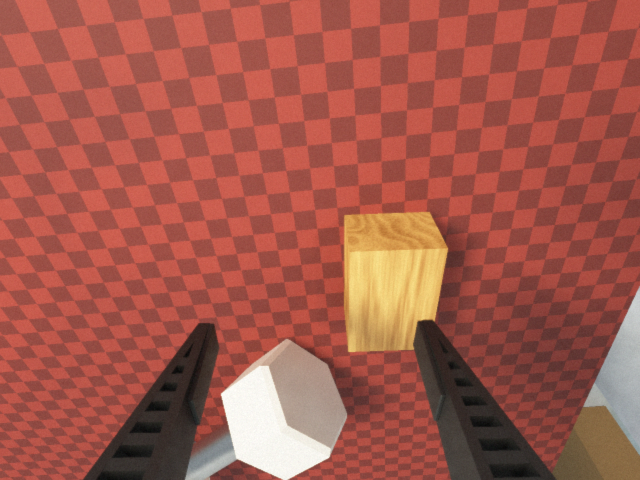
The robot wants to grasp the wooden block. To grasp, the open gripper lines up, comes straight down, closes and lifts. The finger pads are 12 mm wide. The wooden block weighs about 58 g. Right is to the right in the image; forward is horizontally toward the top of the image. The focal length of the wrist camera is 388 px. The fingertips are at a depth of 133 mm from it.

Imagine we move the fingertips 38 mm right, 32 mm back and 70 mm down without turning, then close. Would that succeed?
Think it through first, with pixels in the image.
Open fingertips: [322, 277] and [447, 276]
Their height above the table: 11 mm
Way in: clear.
The fingers overlap it by 22 mm from their tips.
Width at the pads: 43 mm
Once gripped, the pads press on it head-on.
Weight: about 58 g
Center of mass: [387, 283], 1 mm horizontally from the middle of where it's gripped
The pads can hold that.
Answer: Yes.

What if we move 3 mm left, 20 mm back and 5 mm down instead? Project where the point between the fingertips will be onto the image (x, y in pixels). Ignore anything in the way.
[308, 359]

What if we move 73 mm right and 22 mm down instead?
[502, 289]
